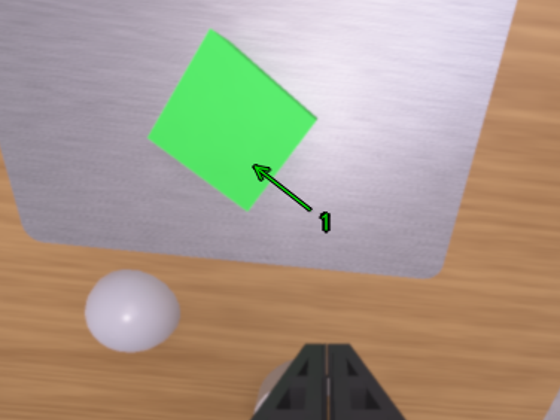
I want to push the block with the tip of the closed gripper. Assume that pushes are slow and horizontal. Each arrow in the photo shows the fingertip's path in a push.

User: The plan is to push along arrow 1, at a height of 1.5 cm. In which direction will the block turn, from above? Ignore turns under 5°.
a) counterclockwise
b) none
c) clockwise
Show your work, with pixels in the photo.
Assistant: The push goes from (309, 209) to (255, 167).
In the photo, it goes mostly left.
The center of mass is at (238, 127).
The push's line passes below the center of mass.
Pushing left, below the center of mass, turns it clockwise.
Answer: c
